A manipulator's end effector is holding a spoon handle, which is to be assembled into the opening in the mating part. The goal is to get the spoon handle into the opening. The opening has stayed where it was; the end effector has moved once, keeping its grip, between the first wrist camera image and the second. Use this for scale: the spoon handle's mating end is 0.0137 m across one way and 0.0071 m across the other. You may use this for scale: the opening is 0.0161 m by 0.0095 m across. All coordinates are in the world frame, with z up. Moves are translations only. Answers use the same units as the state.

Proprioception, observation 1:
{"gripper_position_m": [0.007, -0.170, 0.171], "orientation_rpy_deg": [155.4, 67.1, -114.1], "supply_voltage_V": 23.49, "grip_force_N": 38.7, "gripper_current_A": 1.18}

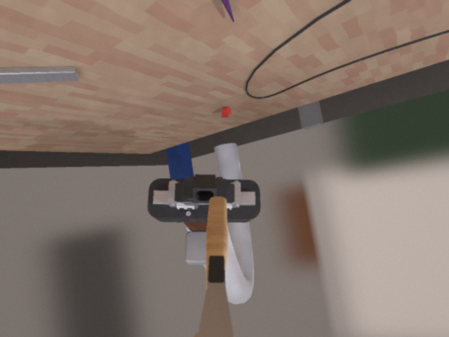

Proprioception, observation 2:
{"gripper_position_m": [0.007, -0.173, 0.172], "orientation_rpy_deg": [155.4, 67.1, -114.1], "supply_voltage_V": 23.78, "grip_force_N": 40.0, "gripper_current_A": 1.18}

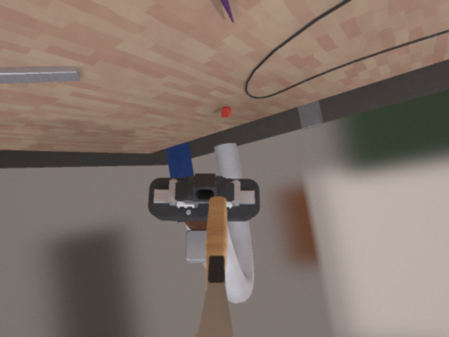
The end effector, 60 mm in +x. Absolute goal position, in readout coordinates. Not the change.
[0.067, -0.173, 0.172]
